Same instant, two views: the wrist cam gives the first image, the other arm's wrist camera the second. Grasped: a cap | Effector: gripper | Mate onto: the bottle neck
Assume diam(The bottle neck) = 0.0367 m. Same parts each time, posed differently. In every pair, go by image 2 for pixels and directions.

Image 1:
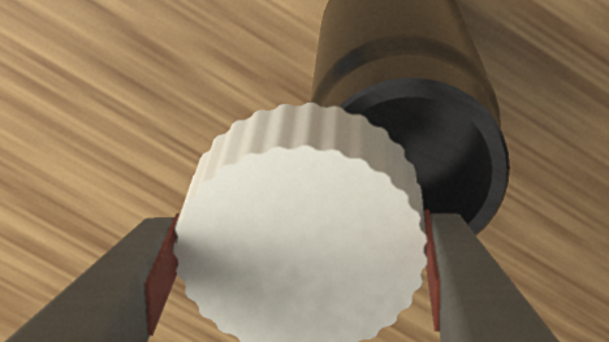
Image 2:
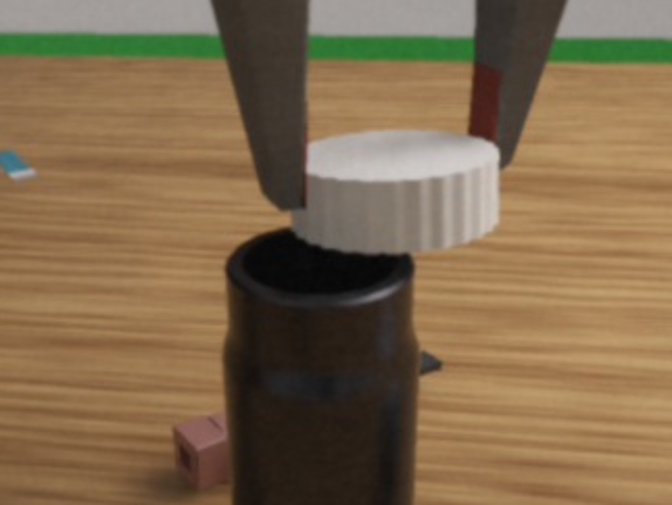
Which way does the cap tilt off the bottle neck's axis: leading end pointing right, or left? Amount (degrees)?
2° right

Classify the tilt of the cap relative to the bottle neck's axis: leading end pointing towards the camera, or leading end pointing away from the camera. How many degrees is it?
5° towards

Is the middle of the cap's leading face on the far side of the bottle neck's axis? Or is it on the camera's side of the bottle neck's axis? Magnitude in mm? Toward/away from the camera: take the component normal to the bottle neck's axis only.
12.9 mm to the far side

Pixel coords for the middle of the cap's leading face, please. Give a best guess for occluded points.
[392, 219]

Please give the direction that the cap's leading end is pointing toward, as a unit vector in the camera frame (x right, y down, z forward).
[0.06, 0.94, 0.34]

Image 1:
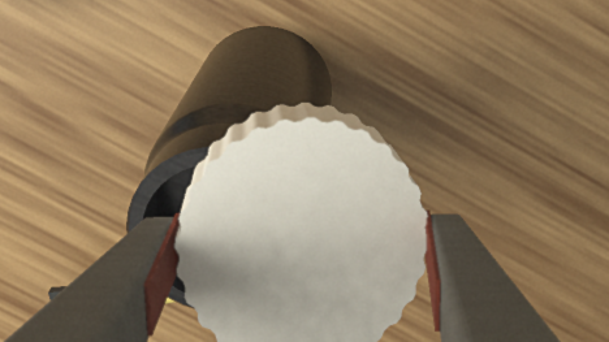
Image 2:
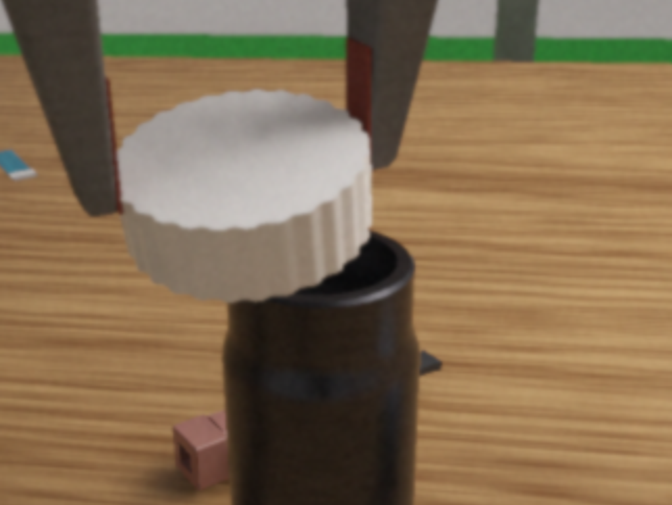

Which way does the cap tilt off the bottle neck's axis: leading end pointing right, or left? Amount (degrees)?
3° right

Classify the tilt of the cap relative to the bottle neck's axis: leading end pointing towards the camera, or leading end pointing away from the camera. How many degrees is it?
13° away

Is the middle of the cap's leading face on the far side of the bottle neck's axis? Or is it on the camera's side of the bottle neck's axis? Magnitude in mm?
17.8 mm to the camera's side

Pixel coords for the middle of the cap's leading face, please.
[248, 222]

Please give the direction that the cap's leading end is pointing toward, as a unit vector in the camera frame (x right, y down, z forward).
[0.08, 0.78, 0.62]

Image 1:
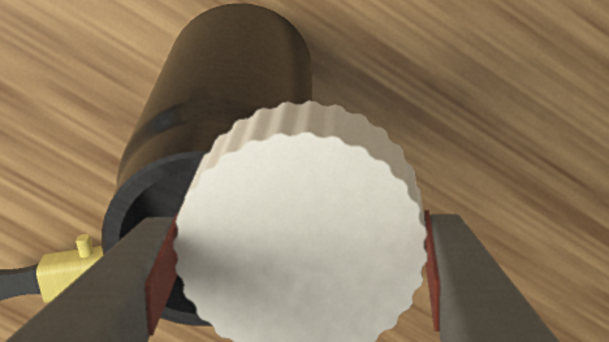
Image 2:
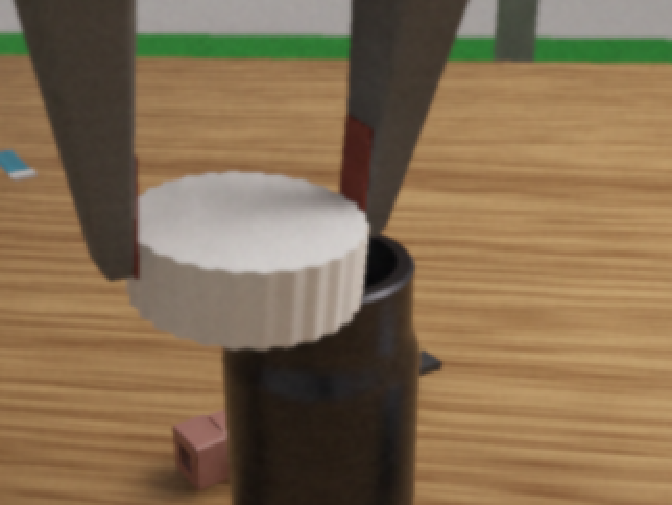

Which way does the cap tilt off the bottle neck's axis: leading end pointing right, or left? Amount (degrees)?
5° left

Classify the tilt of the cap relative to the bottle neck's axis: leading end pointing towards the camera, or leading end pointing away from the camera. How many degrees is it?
2° away

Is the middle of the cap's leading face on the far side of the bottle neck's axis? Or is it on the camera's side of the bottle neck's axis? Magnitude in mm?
14.9 mm to the camera's side

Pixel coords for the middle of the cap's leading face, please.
[244, 287]

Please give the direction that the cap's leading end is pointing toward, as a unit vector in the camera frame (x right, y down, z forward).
[-0.06, 0.89, 0.45]

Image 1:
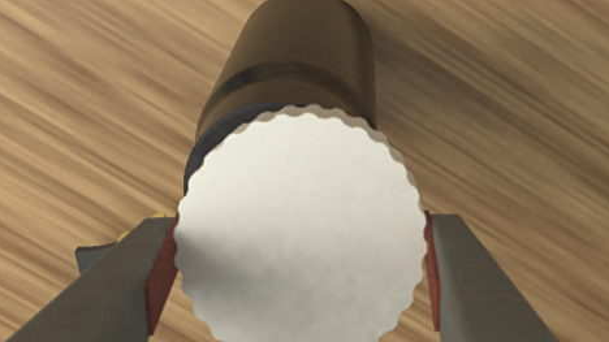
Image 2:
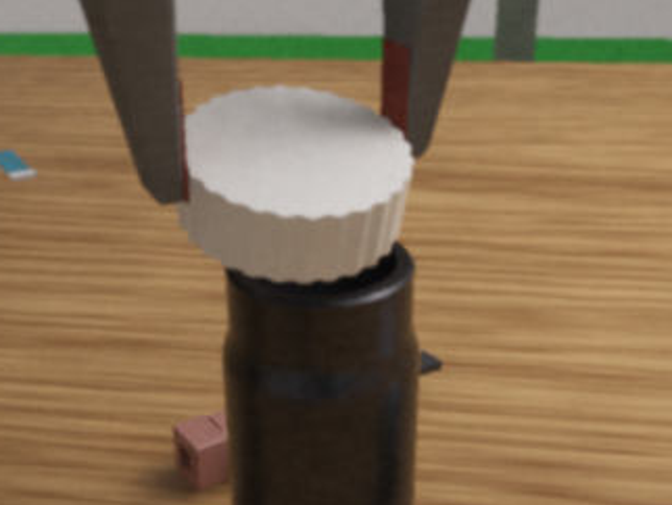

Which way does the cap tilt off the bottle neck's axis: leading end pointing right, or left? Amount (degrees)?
7° left

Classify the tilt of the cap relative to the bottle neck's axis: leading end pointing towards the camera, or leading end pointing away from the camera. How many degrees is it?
14° away

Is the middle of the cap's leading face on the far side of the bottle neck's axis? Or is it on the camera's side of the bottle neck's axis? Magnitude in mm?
3.4 mm to the camera's side

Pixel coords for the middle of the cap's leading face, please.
[288, 208]

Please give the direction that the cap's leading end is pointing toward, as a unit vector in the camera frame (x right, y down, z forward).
[-0.09, 0.76, 0.64]

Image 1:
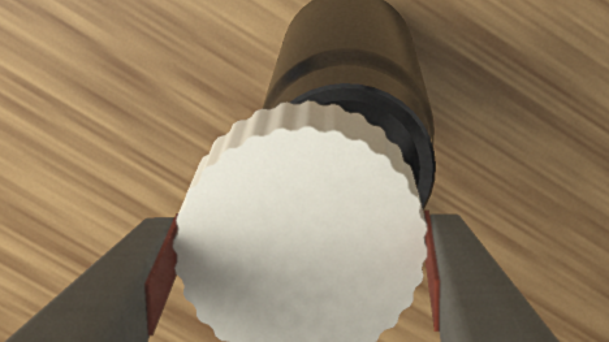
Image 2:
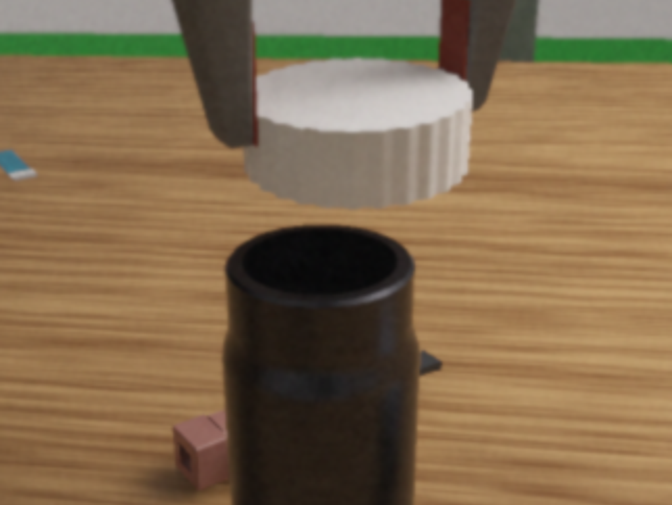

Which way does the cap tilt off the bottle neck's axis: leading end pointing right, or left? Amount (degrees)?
0°

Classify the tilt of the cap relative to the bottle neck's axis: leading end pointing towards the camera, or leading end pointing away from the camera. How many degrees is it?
3° away

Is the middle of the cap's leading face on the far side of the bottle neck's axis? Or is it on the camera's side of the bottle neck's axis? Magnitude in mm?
2.9 mm to the far side

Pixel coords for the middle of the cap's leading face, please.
[355, 162]

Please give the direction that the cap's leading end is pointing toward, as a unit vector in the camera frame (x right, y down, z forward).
[0.03, 0.88, 0.47]
